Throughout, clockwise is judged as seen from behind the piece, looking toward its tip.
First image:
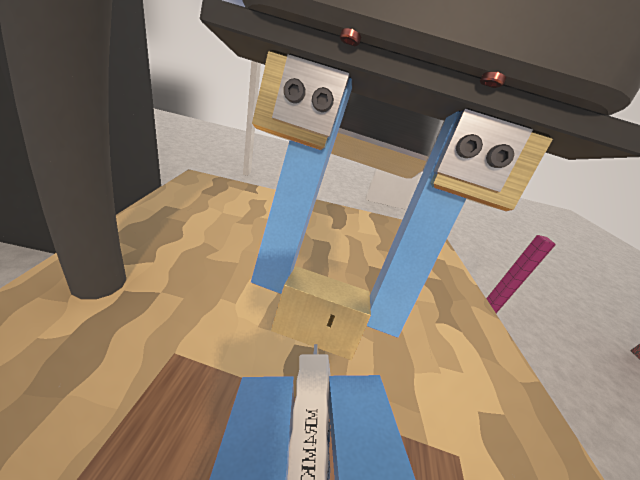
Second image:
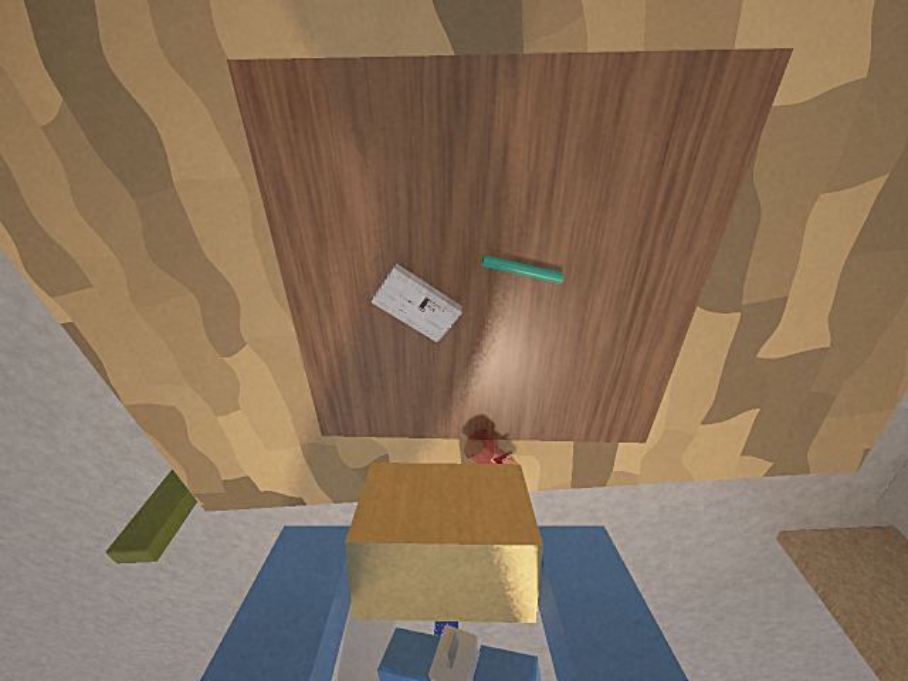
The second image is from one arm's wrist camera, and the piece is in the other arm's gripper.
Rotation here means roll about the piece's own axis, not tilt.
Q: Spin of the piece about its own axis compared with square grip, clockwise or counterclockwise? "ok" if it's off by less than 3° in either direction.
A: counterclockwise
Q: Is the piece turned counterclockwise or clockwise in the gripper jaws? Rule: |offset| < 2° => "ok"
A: counterclockwise
